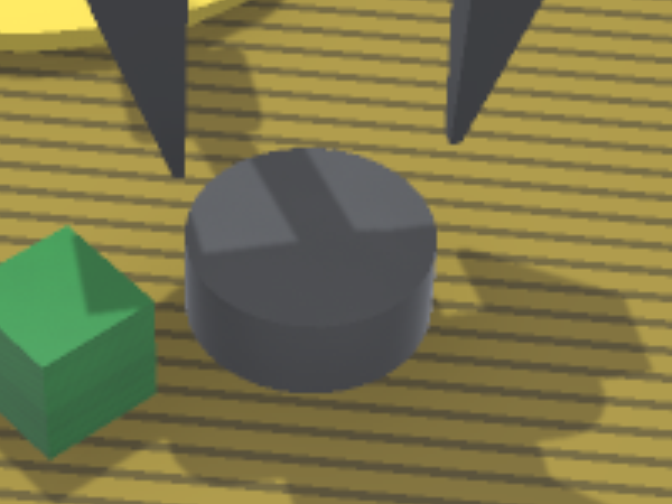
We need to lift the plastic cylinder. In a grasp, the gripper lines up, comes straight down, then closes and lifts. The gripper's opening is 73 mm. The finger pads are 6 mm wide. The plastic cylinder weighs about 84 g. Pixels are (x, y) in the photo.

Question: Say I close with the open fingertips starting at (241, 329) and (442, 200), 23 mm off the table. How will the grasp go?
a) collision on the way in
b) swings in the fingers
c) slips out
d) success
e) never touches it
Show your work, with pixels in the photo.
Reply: Way in: clear.
The fingers overlap it by 3 mm from their tips.
Width at the pads: 64 mm
Once gripped, the pads press on it about 15° from head-on.
Weight: about 84 g
Center of mass: (309, 268), 12 mm horizontally from the middle of where it's gripped
The pads can hold that.
Answer: d
